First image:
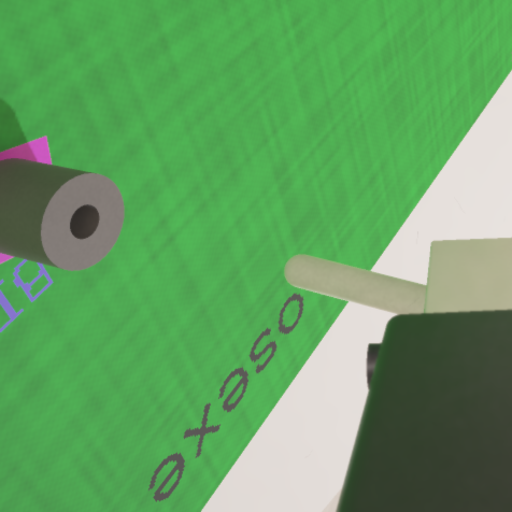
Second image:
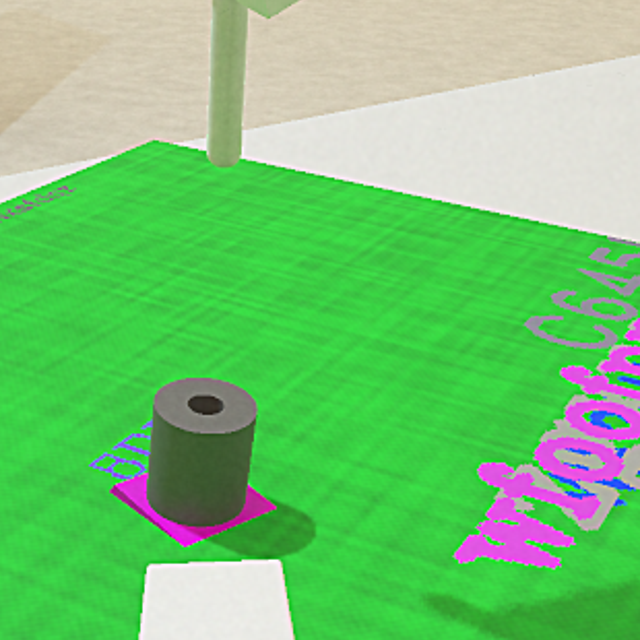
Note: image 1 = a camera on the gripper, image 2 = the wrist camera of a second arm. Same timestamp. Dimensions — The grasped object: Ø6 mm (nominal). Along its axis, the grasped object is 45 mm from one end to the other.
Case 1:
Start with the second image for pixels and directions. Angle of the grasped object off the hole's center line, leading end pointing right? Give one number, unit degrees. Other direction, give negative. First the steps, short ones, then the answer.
Leading end at [223, 167]
20 mm back along its center line: [228, 50]
If it were straight, that would be at [235, 52]
The difference has a component of 7.1 px left
At about 6.19 px/mm, that's 7.1 / 6.19 = 1.1 mm
Its rear end leans asin(1.1 / 20) = 3° that way, so its leading end points right
Answer: 3
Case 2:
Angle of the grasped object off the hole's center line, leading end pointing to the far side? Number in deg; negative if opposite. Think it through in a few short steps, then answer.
Leading end at [223, 167]
20 mm back along its center line: [228, 50]
If it were straight, that would be at [235, 52]
The difference has a component of 0.8 px to the far side
At about 1.9 px/mm, that's 0.8 / 1.9 = 0.4 mm
Its rear end leans asin(0.4 / 20) = 1° that way, so its leading end points to the near side
Answer: -1
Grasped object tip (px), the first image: [287, 267]
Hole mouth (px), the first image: [84, 221]
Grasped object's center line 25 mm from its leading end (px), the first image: [411, 299]
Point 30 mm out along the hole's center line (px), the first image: [203, 248]
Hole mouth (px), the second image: [205, 404]
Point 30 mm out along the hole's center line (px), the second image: [221, 262]
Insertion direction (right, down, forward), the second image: [-0.12, 0.85, 0.52]
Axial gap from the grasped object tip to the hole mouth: 48.0 mm
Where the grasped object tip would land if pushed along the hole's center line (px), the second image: [198, 404]
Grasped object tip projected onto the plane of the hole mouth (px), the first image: [90, 222]
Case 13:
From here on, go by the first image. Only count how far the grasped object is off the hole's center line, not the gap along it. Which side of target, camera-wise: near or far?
Far.
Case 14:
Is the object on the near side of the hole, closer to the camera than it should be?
No
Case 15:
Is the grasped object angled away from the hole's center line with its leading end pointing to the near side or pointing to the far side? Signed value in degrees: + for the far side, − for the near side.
-3
